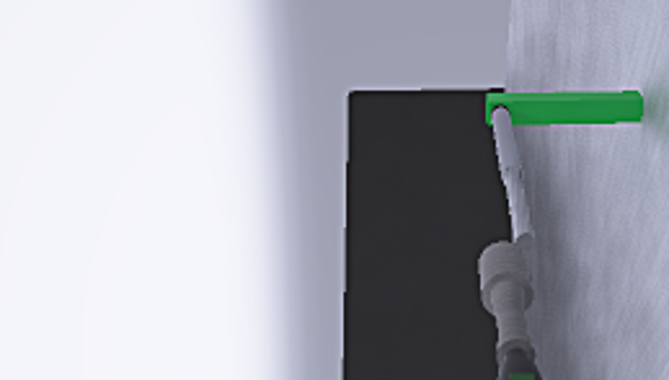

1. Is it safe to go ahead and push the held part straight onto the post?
No. Move the held part 6.8 mm to the right and 1.2 mm toward the viewer. Then guide it straight on.
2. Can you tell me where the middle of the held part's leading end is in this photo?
[503, 263]
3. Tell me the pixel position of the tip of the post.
[525, 242]
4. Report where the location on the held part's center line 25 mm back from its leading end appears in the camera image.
[509, 306]
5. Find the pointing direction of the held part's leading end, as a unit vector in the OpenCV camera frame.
[-0.03, -0.50, 0.87]
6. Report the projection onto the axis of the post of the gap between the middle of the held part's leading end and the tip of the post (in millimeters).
8.8
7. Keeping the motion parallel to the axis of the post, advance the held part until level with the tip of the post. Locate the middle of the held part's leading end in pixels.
[501, 250]
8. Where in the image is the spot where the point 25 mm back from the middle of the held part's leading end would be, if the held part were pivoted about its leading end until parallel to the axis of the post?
[509, 306]
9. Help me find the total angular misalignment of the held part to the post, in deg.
0
